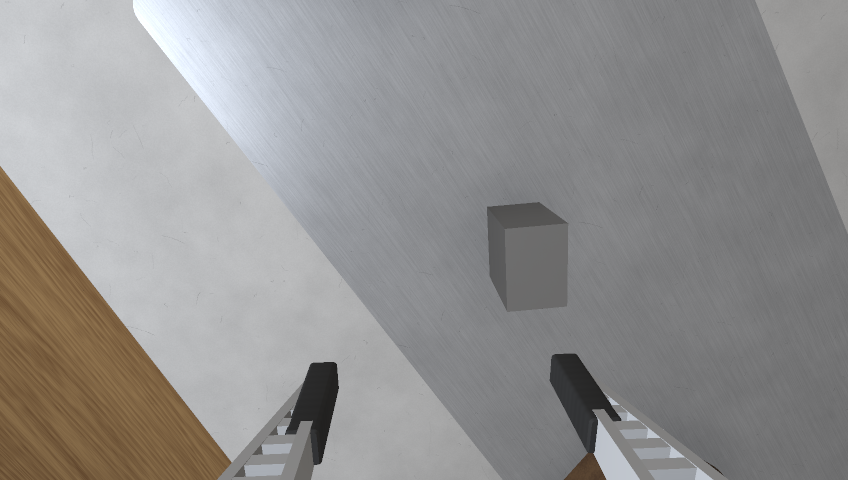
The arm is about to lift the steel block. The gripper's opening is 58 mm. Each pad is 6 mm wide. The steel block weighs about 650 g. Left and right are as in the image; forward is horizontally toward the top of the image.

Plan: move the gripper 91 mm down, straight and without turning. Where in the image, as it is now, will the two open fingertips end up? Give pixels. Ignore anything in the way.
(365, 262) and (490, 259)

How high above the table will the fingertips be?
78 mm

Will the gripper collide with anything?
No
